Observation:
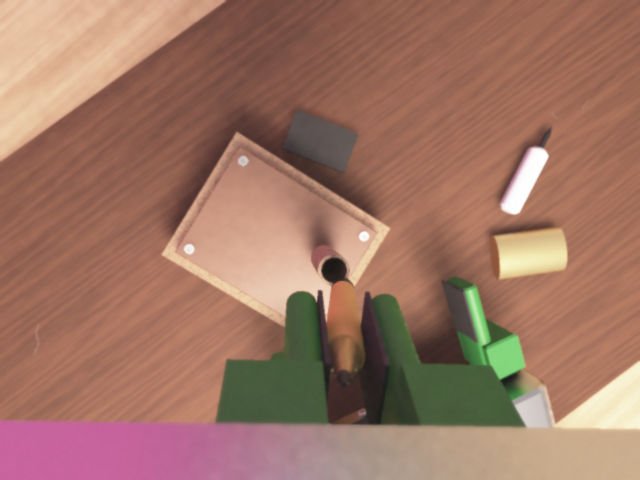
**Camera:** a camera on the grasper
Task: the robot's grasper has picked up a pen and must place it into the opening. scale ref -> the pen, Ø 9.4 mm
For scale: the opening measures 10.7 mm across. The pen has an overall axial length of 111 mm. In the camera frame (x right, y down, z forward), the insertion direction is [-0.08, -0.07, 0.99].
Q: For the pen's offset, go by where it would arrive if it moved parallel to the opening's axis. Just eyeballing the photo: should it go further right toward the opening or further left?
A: It should go further left.
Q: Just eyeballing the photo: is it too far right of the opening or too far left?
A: It's too far right.
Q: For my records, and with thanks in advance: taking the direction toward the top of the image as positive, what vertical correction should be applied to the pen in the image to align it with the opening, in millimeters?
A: +6.9 mm
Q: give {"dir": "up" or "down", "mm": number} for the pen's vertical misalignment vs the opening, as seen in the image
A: {"dir": "down", "mm": 6.9}
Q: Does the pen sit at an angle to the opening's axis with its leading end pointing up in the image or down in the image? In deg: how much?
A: Down, 0.4°
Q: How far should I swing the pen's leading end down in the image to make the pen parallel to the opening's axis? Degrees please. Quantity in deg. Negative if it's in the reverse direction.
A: -0.4
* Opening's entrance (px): (334, 270)
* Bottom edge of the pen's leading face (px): (342, 297)
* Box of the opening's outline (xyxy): [321, 257, 346, 283]
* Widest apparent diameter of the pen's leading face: 18 px
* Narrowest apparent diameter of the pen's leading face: 18 px
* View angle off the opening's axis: 9.6°
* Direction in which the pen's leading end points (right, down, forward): [0.04, -0.06, 1.00]
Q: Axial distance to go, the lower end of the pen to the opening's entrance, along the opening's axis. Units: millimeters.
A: Hard to tell when looking along the axis: about 0 to 13 mm. A look from the side would settle it.
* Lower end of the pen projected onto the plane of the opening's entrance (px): (341, 286)
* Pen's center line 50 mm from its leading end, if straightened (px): (363, 315)
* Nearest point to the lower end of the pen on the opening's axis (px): (335, 271)
